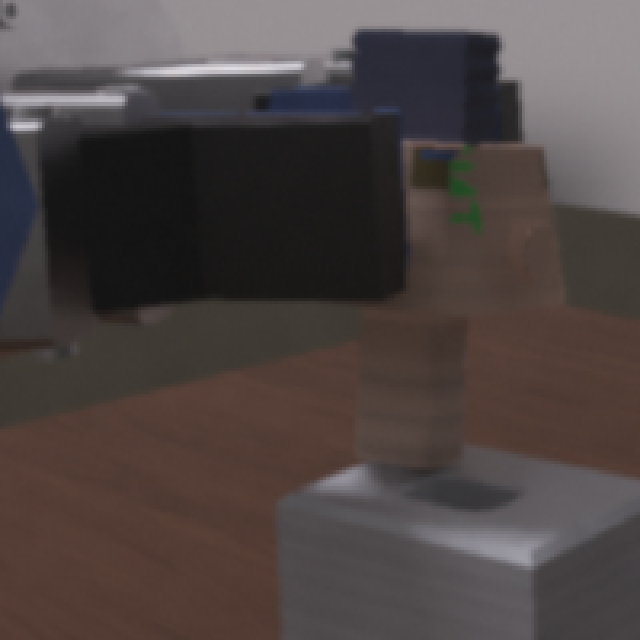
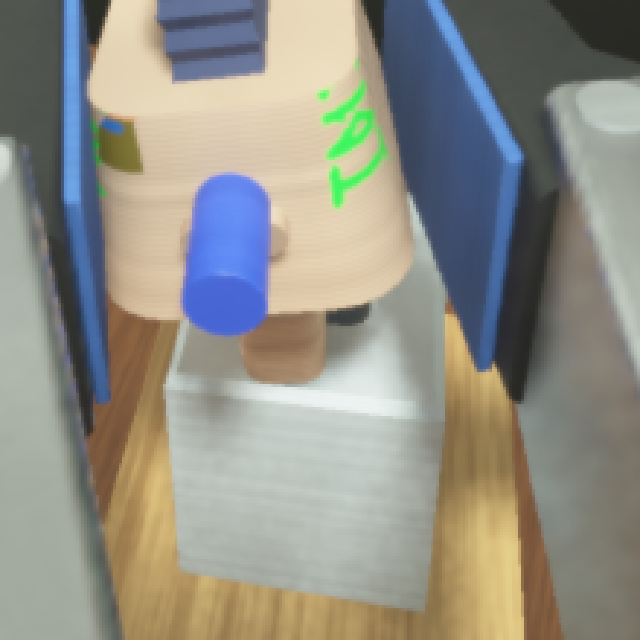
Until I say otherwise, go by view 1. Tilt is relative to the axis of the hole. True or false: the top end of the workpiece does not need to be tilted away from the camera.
True
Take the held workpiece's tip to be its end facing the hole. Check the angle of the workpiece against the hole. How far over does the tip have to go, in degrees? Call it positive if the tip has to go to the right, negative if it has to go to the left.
+4°
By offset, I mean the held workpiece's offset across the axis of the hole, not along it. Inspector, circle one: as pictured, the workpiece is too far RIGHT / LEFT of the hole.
Left
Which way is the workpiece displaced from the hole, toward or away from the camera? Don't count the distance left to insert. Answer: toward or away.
away
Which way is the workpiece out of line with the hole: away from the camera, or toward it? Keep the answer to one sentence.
It is out of line away from the camera.
